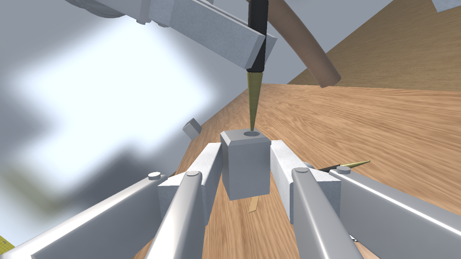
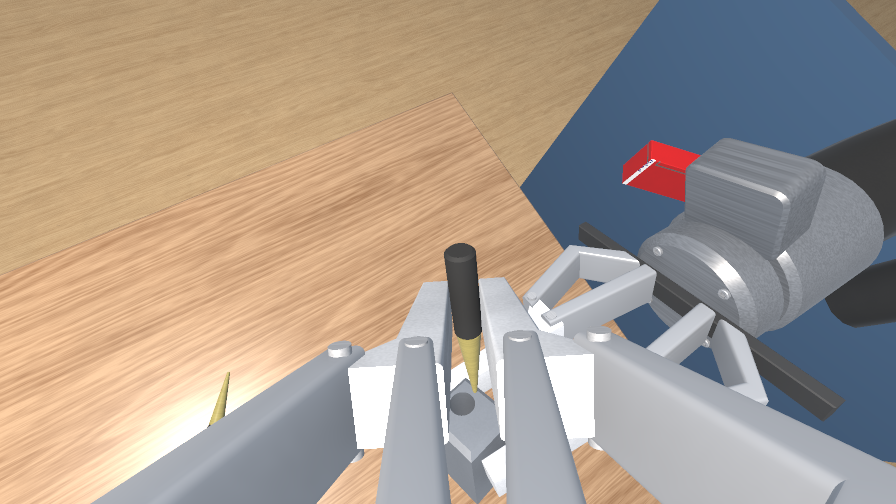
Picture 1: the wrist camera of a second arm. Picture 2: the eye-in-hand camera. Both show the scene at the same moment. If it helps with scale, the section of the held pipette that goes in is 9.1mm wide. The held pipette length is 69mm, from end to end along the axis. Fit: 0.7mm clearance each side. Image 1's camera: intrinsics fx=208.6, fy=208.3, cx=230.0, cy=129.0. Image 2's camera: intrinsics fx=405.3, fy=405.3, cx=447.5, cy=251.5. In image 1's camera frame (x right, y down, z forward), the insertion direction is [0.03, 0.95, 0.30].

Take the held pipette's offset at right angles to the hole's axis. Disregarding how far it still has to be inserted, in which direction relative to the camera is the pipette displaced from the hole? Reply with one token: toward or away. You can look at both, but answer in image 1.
toward
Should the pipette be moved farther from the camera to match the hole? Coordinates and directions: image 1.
Yes
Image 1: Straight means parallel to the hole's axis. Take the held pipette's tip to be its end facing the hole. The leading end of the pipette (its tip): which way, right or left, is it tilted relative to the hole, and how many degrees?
Left, 2°
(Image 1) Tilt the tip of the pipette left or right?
Right
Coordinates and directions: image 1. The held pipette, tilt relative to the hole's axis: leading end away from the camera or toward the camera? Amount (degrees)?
1° away
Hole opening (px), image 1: (251, 133)
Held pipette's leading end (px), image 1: (252, 130)
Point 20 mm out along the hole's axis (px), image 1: (251, 102)
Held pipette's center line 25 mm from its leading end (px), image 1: (254, 88)
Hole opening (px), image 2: (462, 403)
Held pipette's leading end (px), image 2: (475, 390)
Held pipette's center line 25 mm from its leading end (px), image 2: (470, 348)
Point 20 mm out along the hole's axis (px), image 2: (457, 373)
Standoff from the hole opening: 4 mm
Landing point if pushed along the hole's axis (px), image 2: (475, 396)
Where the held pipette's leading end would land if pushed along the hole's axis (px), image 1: (252, 137)
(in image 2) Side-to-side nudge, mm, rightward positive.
-6 mm
